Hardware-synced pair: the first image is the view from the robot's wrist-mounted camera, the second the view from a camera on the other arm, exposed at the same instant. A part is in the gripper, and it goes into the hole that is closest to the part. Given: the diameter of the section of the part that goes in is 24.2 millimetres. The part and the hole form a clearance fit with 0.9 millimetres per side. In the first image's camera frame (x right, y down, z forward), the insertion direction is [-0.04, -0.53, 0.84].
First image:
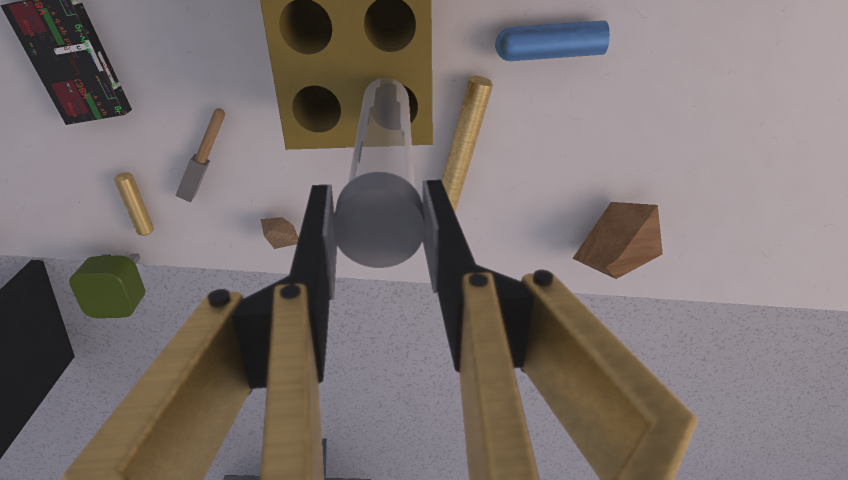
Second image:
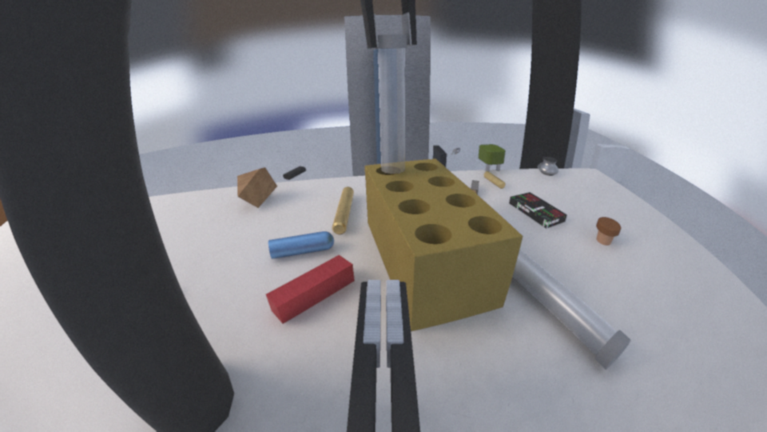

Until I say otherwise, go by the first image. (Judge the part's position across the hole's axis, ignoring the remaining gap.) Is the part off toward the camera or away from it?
toward

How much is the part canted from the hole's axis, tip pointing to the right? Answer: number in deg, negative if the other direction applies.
0.0

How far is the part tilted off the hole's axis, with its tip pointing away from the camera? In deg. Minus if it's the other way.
0.0

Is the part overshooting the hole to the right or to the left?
left

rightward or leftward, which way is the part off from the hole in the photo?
leftward
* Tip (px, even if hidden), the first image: (386, 100)
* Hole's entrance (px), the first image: (394, 107)
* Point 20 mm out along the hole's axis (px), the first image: (394, 119)
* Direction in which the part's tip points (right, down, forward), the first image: [-0.04, -0.53, 0.84]
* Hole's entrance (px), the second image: (388, 170)
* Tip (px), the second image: (393, 170)
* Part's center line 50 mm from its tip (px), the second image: (392, 122)
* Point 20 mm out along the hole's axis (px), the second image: (387, 152)
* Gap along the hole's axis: 1.6 mm
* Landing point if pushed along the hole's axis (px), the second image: (393, 171)
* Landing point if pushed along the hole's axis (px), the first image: (386, 99)
